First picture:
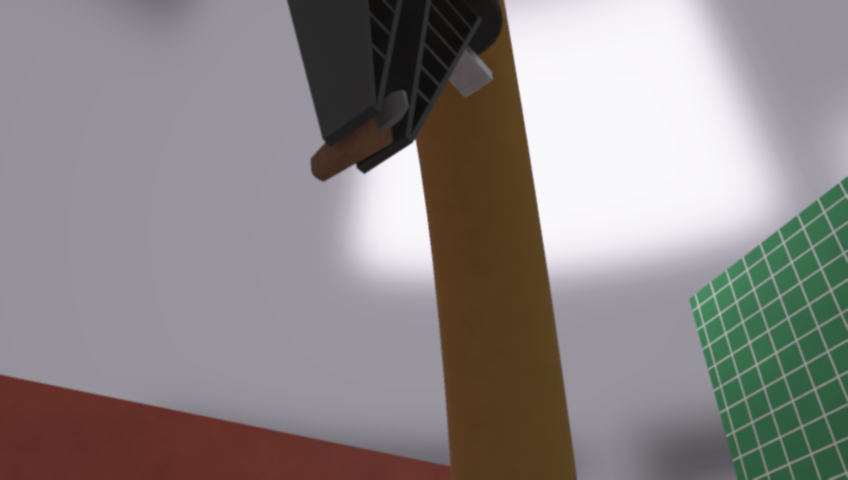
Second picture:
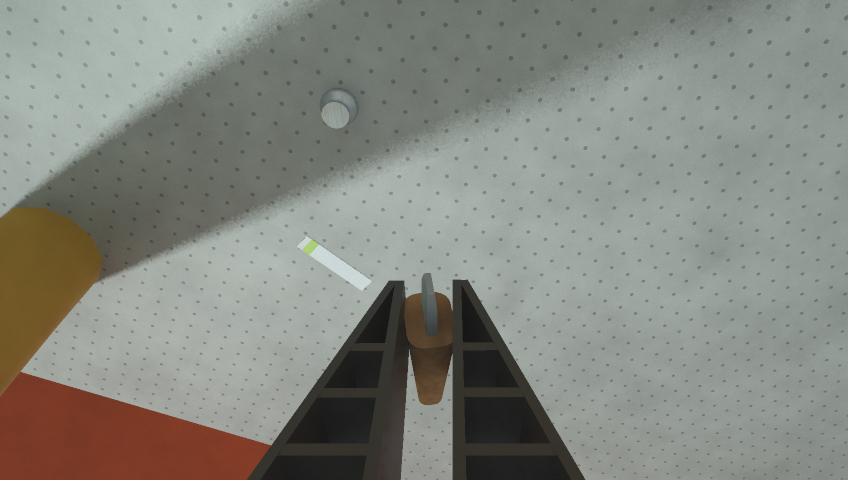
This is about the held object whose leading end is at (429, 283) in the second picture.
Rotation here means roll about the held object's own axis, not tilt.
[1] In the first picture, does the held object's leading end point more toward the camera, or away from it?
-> Toward

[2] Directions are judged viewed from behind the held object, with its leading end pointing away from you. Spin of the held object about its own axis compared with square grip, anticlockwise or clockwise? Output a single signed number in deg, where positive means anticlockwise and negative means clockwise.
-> -9

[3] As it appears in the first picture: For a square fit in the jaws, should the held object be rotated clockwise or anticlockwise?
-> Clockwise

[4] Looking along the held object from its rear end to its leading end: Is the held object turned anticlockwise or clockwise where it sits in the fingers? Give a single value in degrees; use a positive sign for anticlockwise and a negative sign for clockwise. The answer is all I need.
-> -9
